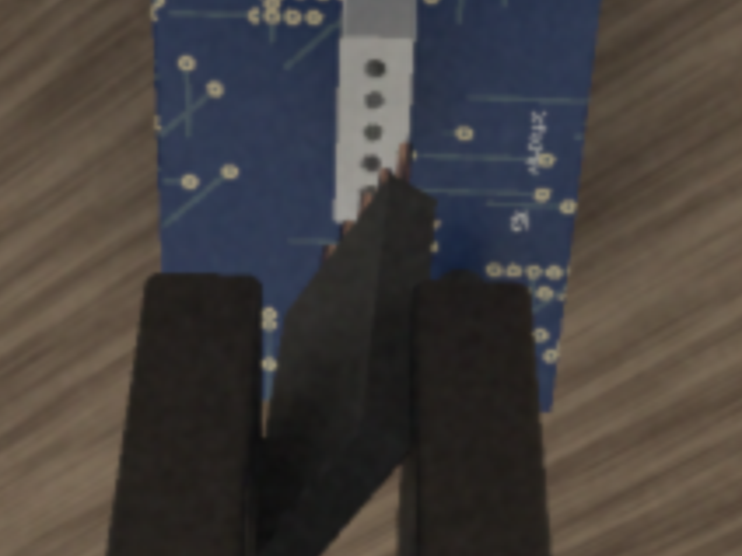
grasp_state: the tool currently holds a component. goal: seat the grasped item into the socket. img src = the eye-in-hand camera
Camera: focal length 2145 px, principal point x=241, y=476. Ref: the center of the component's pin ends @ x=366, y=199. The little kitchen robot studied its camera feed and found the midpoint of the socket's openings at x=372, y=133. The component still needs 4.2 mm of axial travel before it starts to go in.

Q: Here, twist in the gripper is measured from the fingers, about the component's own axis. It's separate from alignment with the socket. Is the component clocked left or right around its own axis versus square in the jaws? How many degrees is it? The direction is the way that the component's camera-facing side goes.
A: Right, 29°
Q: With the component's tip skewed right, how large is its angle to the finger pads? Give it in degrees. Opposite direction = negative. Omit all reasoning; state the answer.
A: +4
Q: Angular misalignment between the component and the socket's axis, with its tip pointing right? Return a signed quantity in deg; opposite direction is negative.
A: +3
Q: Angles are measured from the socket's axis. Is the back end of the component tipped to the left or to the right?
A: left
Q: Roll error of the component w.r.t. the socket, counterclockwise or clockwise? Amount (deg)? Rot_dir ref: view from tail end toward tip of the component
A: Clockwise, 29°
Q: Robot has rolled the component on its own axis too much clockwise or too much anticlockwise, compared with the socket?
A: clockwise
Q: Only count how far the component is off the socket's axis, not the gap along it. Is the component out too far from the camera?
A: Yes
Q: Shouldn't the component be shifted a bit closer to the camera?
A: Yes
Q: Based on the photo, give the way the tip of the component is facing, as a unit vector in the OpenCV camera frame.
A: [0.12, -0.66, 0.74]
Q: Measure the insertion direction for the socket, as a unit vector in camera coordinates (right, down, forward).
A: [0.07, -0.66, 0.74]
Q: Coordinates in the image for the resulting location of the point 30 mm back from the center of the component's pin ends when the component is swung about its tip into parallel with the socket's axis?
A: x=353, y=491
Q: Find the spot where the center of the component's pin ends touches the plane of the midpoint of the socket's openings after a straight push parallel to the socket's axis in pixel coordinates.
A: x=368, y=165
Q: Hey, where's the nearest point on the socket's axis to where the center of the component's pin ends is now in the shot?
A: x=371, y=167
